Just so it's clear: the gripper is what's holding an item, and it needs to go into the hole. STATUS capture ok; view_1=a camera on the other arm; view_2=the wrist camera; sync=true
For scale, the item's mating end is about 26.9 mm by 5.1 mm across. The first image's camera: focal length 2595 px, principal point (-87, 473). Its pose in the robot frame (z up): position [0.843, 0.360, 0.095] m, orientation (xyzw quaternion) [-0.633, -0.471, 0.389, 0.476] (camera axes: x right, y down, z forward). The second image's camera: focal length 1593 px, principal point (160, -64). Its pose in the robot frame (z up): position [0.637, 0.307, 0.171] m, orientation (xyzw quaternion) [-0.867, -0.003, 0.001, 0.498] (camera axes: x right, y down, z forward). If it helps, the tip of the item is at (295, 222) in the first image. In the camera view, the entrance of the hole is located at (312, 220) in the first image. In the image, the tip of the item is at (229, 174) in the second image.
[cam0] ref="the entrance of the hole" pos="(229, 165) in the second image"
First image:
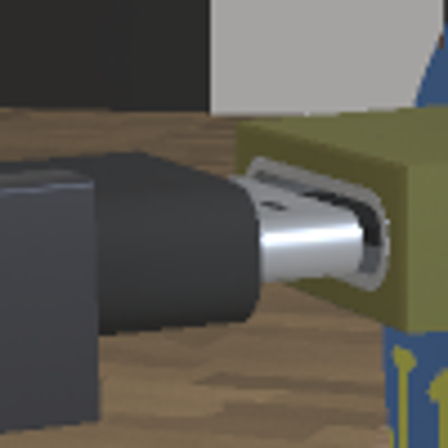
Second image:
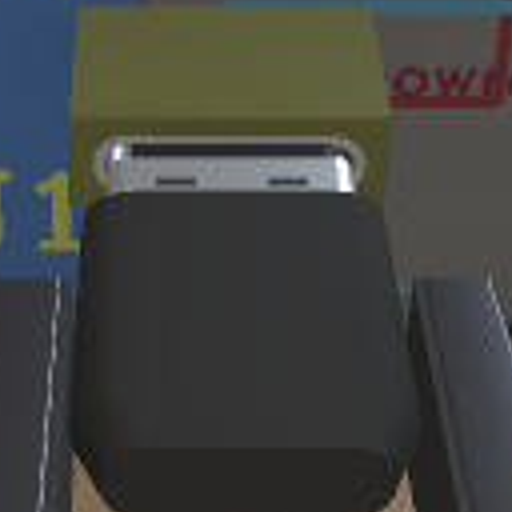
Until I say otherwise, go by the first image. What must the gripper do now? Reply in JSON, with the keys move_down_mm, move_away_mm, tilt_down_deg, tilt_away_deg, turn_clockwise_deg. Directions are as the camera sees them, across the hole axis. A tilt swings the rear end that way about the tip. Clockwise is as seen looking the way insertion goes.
{"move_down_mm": -0.1, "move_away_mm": 0.0, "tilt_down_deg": 0, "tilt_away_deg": 0, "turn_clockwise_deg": 0}

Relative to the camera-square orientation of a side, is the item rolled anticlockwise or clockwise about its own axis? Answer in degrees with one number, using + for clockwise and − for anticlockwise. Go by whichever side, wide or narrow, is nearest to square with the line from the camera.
10
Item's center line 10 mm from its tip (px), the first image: (183, 232)
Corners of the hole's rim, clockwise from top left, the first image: (250, 167), (381, 207), (381, 280), (250, 232)
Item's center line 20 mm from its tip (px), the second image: (237, 303)
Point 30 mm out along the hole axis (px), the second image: (239, 366)
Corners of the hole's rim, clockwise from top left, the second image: (104, 143), (355, 144), (352, 186), (105, 185)
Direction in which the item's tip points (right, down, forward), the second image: [0.00, -0.50, 0.86]
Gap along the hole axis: 1.5 mm
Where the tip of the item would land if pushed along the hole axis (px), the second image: (229, 165)
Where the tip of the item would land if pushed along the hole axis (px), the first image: (312, 221)
